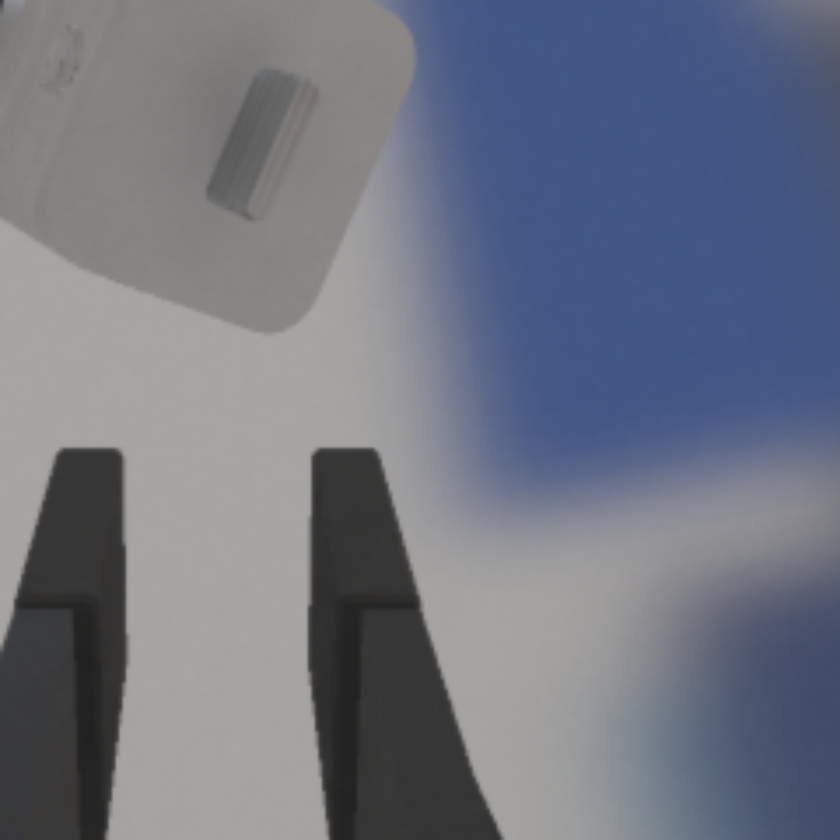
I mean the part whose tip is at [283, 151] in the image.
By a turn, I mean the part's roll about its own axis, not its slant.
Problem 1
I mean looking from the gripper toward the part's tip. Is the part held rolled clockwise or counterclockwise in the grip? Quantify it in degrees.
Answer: counterclockwise, 7°

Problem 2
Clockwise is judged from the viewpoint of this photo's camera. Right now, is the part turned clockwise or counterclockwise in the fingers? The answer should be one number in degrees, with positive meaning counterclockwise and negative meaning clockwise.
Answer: -7

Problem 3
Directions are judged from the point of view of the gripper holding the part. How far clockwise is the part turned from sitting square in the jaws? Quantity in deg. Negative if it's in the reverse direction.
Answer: -7

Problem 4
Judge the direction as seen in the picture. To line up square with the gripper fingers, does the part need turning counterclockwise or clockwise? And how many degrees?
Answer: counterclockwise, 7°
